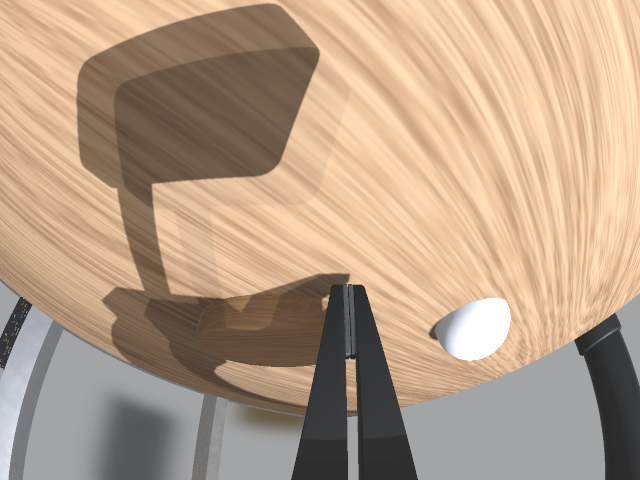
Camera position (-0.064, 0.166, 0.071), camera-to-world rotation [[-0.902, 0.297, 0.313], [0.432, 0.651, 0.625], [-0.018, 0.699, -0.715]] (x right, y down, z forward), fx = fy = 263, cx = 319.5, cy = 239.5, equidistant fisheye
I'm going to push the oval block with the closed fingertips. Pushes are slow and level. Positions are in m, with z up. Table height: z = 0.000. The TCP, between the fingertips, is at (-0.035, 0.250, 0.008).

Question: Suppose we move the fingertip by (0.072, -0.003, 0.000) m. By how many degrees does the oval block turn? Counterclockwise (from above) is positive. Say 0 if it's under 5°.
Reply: 11

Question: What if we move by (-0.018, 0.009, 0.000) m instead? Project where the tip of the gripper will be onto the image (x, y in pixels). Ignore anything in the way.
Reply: (395, 287)
